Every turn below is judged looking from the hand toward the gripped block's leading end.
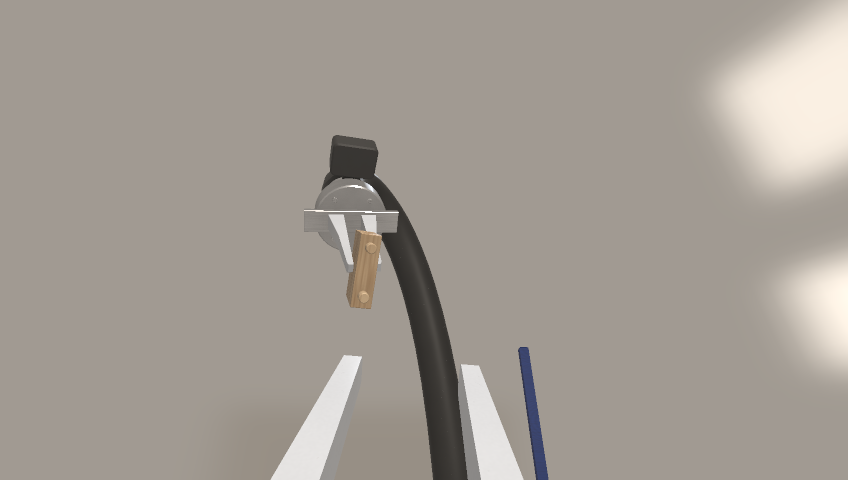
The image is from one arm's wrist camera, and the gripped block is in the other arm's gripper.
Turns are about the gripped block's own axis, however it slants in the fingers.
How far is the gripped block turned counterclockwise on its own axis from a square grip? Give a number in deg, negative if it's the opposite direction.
8
